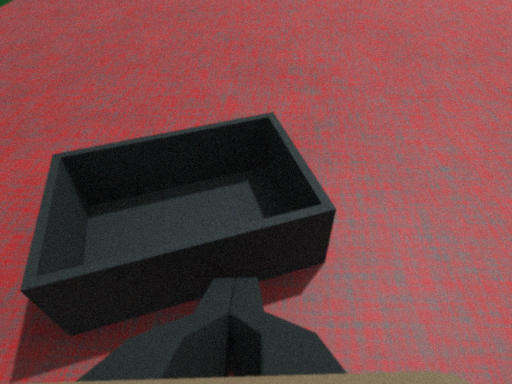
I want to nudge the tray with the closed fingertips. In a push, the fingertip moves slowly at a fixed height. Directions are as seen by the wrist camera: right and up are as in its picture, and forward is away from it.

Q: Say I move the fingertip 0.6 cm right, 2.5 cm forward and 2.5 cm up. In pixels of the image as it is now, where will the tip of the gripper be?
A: [254, 227]

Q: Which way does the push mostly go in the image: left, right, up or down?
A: up

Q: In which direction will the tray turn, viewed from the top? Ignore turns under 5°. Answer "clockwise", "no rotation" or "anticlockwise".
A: anticlockwise
